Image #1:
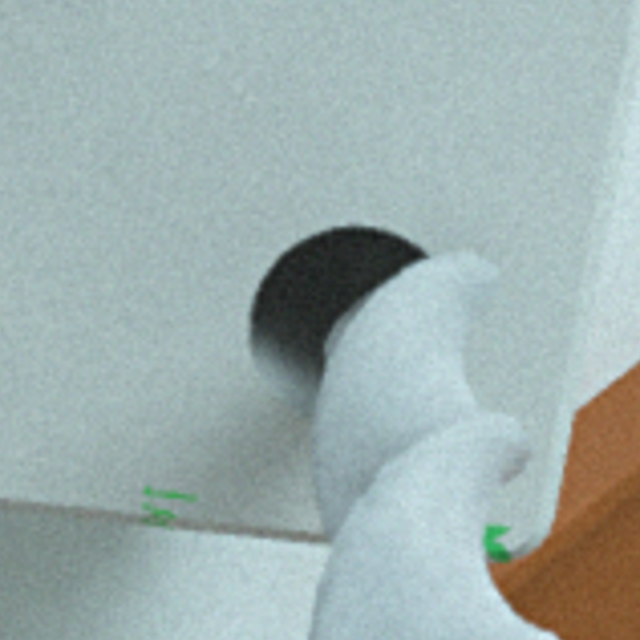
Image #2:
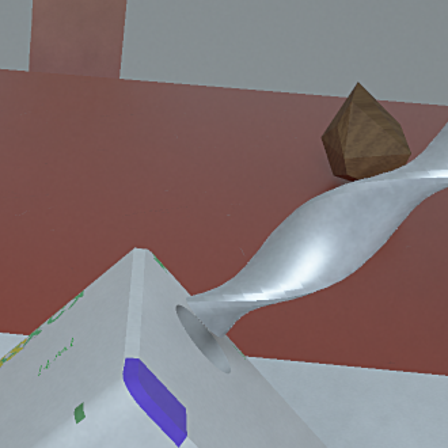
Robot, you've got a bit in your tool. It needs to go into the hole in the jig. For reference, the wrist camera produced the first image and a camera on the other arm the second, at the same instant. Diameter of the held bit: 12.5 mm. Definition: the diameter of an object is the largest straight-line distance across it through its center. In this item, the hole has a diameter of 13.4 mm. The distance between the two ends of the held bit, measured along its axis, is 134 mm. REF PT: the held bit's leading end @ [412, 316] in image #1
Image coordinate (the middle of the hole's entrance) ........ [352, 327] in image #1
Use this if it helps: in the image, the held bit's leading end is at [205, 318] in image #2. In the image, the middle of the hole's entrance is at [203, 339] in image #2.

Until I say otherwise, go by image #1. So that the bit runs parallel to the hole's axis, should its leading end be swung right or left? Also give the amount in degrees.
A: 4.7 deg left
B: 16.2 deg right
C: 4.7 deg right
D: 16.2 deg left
A
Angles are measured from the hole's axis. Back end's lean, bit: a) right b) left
b
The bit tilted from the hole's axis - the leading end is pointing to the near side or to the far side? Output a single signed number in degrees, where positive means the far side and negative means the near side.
2.5
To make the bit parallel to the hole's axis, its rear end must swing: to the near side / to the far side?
far side
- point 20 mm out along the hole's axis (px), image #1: [385, 432]
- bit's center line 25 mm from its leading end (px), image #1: [421, 445]
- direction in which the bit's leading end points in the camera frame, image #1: [0.00, -0.44, 0.90]
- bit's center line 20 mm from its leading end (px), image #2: [317, 245]
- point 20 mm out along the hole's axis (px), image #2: [306, 259]
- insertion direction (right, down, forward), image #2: [-0.75, 0.59, 0.30]
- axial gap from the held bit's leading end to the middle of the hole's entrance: 3 mm
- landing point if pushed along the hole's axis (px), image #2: [190, 329]
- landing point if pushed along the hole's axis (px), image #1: [407, 303]
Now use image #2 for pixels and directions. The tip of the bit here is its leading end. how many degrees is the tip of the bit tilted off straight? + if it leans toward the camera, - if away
+1.6°
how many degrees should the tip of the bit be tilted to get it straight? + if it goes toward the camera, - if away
-1.6°
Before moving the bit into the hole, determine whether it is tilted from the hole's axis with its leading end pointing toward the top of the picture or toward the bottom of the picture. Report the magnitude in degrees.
5.0 deg up
